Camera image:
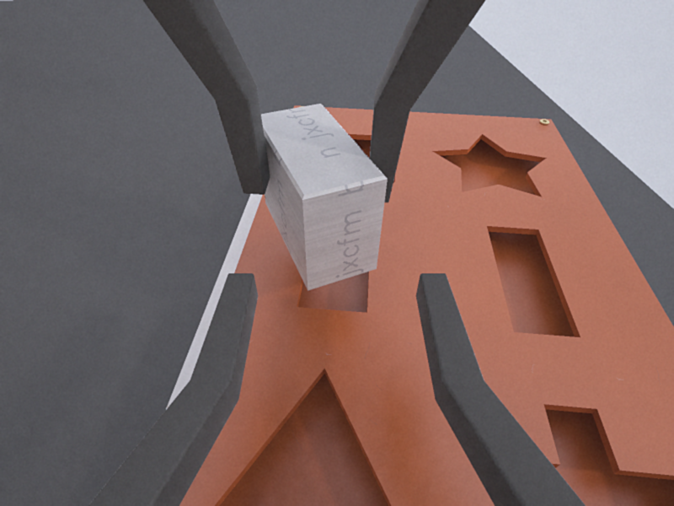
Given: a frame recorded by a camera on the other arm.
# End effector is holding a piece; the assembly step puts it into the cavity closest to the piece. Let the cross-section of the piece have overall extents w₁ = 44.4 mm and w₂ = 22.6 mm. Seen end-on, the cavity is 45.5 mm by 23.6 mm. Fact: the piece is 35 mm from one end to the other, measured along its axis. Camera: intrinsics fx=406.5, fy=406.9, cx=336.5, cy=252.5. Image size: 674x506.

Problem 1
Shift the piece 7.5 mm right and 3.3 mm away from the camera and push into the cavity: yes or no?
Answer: No. Twist the piece 28° clockwise, as seen from its upper end. Then make that move, and guide it straight in.

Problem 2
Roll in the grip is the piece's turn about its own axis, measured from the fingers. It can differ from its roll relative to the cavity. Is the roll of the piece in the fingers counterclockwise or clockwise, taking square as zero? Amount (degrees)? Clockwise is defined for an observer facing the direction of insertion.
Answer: Counterclockwise, 28°

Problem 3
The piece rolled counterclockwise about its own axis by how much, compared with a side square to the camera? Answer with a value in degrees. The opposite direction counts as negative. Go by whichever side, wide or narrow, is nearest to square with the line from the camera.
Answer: +20
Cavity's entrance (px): [337, 260]
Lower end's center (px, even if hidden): [316, 234]
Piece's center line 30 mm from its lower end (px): [314, 157]
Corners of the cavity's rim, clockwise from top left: [314, 218], [371, 222], [367, 312], [296, 307]
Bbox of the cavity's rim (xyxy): [296, 218, 371, 312]
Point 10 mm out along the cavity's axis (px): [338, 241]
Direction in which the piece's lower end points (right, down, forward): [-0.01, 0.70, 0.71]
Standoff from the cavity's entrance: 16.1 mm
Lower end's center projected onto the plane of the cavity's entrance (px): [317, 267]
